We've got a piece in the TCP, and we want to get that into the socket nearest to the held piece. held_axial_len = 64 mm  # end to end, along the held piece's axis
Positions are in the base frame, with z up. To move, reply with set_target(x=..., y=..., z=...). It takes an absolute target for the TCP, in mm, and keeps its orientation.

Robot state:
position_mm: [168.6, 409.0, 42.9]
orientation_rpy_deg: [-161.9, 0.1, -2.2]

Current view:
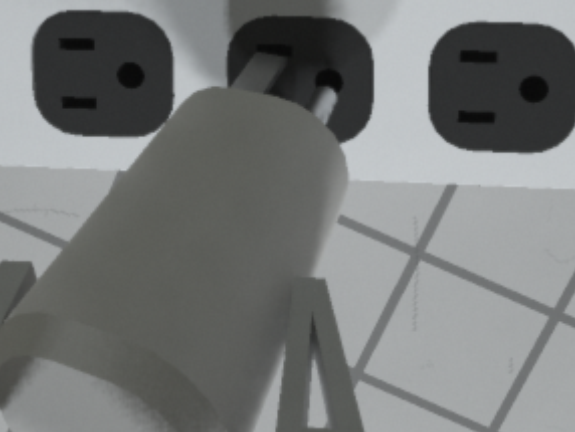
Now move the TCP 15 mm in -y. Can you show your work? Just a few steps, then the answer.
Now at [168.6, 409.0, 42.9]
Move by [0.0, -15.0, 0.0]
x: 168.6 + 0.0 = 168.6
y: 409.0 - 15.0 = 394.0
z: 42.9 + 0.0 = 42.9
Answer: set_target(x=168.6, y=394.0, z=42.9)

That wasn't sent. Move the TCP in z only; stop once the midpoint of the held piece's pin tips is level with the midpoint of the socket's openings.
set_target(x=168.6, y=409.0, z=39.6)
